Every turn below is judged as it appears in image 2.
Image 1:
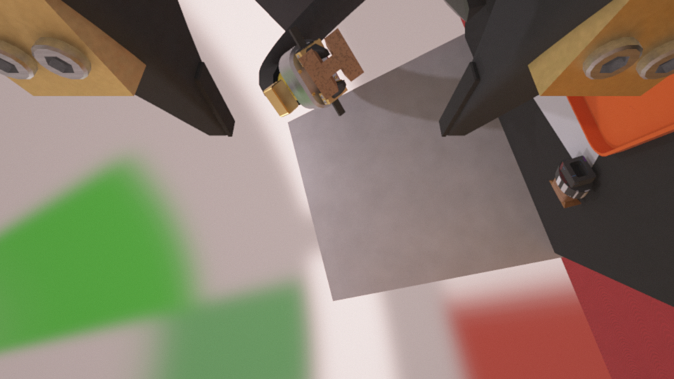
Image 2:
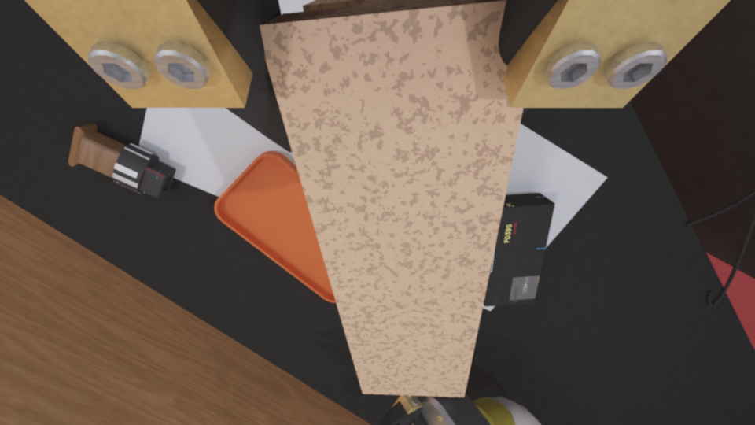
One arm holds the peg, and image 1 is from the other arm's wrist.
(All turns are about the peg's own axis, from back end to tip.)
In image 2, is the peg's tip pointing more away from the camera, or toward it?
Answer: away
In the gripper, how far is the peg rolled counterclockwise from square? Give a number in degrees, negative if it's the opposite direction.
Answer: -4
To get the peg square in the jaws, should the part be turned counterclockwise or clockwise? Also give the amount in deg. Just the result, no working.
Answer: counterclockwise, 4°
